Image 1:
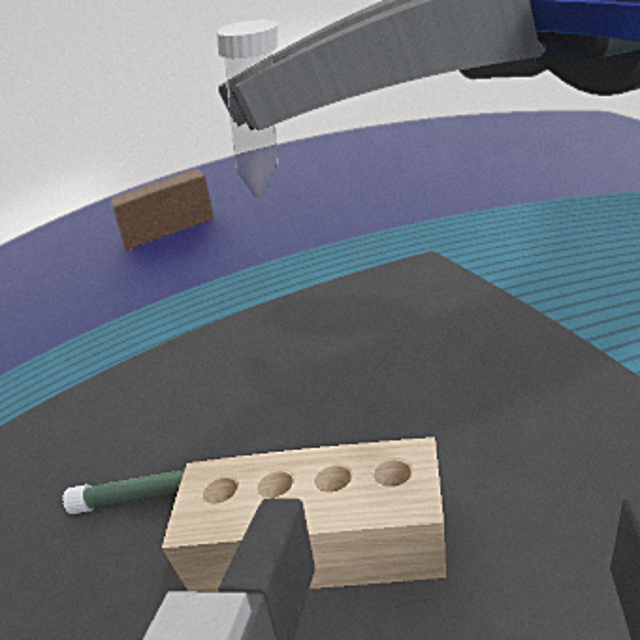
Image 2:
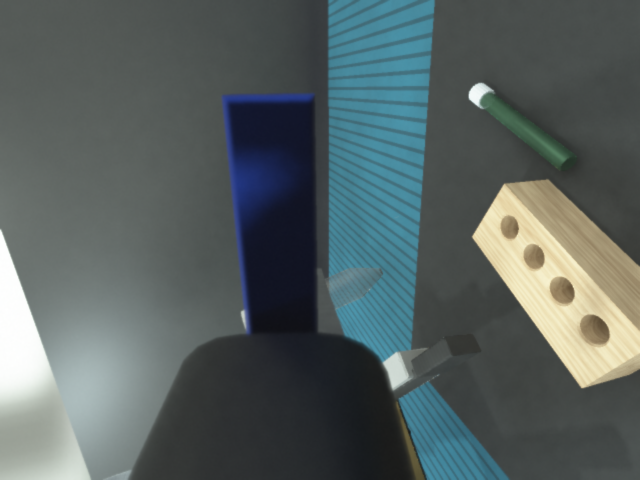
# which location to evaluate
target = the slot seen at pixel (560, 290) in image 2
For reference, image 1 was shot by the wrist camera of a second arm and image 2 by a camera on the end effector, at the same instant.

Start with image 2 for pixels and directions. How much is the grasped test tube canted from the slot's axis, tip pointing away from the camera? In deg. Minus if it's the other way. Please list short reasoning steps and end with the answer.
If it were straight, the grasped test tube would be seen about 66° from end-on
It's seen about 76° from end-on
Its tail end leans 76 - 66 = 10° farther from the camera, so its tip points closer to the camera
So: -10
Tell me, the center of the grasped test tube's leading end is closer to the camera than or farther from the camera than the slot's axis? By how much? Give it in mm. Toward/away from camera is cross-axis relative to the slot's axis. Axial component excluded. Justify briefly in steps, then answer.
Image 2: tip at (381, 271), slot at (560, 290)
Image 1: tip at (259, 195), slot at (332, 476)
Let g be the gap along the axis, d the offset away from image 2's camera, and s the offset downward in image 2
s ≈ -18.1 mm
In image 2 it looks 46.8 mm out along the axis: 0.69 g + 0.72 d + 0.05 s = 46.8
In image 1 it looks 76.1 mm out along the axis: 0.74 g - 0.5 d - 0.45 s = 76.1
Solving: g = 82.9 mm, d = -13.2 mm
So: 13.2 mm closer
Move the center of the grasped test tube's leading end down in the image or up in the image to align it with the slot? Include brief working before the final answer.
Tip at (381, 271), slot at (560, 290)
Gap along the axis ≈ 82.9 mm
Pushed straight in, it lands at (575, 241)
Its miss has a component of 46.0 px up in the image
Scale that way ≈ 2.55 px/mm
Offset = 46.0 / 2.55 = 18.0 mm
So: Down
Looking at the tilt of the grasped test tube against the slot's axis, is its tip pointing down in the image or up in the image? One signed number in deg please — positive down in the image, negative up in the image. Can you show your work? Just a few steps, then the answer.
Tip at (381, 271)
10 mm back along its center line: (354, 283)
If it were straight, that would be at (352, 275)
The difference has a component of 7.5 px down in the image
At about 3.08 px/mm, that's 7.5 / 3.08 = 2.4 mm
Its tail end leans asin(2.4 / 10) = 14° that way, so its tip points up in the image
So: -14
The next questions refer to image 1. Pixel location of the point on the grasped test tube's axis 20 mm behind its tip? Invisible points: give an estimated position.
(253, 128)
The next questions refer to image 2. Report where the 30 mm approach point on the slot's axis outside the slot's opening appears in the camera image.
(500, 302)
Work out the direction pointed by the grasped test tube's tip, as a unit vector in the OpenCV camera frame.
[0.91, -0.39, 0.13]
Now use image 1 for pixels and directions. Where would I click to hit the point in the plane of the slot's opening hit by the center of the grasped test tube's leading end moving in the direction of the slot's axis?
(309, 436)
